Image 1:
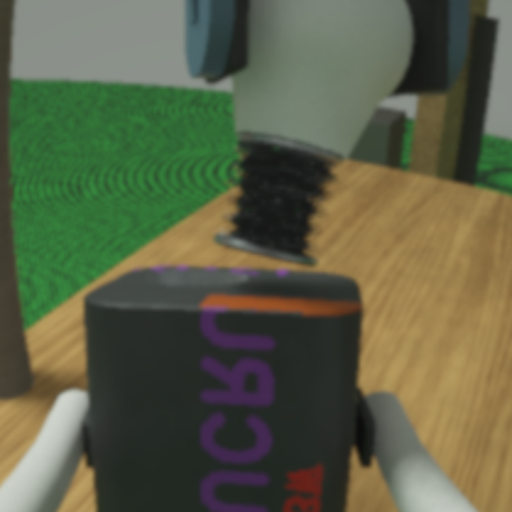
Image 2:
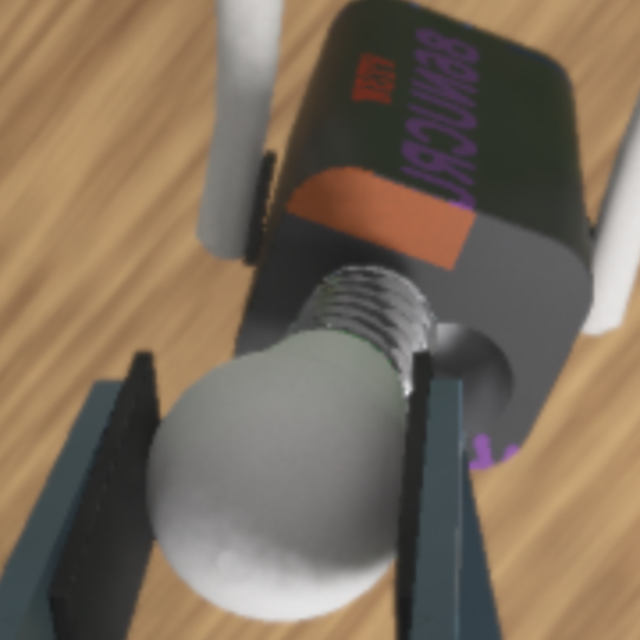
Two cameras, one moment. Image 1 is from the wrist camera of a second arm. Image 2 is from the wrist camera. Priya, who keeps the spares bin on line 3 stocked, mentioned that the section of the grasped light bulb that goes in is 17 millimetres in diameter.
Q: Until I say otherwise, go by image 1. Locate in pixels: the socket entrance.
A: (195, 276)
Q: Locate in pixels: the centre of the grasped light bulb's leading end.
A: (265, 254)
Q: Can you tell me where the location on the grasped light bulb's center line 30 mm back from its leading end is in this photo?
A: (309, 65)
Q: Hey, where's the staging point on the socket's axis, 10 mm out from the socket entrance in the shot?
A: (195, 217)
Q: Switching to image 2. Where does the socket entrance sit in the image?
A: (445, 382)
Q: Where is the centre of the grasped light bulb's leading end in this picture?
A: (374, 320)
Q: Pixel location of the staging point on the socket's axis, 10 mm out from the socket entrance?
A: (443, 424)
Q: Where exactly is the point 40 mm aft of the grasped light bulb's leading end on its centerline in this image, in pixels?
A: (268, 510)
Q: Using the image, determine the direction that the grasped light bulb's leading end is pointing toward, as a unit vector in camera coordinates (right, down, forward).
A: [0.22, -0.51, 0.83]
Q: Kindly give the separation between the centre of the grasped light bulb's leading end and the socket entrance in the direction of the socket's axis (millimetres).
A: 5.2 mm
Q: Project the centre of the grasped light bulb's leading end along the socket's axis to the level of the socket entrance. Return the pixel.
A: (377, 300)
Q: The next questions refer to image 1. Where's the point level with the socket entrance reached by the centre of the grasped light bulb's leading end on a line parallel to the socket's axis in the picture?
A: (264, 288)
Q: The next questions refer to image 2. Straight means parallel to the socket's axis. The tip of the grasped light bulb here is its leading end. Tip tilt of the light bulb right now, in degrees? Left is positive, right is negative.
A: -12°
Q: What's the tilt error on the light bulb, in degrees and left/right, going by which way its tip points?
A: 12° right
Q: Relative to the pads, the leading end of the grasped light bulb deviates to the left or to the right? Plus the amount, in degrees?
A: right, 13 degrees
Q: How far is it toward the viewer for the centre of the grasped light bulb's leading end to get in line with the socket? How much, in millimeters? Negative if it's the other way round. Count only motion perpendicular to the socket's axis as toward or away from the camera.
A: -11.2
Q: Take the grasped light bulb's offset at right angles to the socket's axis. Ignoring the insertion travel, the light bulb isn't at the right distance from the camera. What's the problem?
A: It's too close to the camera.
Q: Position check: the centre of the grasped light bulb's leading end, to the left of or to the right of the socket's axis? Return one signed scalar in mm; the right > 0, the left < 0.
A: -9.6
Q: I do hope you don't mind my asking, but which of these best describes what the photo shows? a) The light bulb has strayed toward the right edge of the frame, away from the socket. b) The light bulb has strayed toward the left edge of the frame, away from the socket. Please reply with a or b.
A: b
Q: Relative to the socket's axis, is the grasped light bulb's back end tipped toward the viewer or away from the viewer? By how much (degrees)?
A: away, 2 degrees
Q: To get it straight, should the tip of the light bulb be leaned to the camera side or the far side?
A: Lean it 2° to the far side.
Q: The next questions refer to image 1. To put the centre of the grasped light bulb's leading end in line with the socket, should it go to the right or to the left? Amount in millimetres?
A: left, 11.0 mm
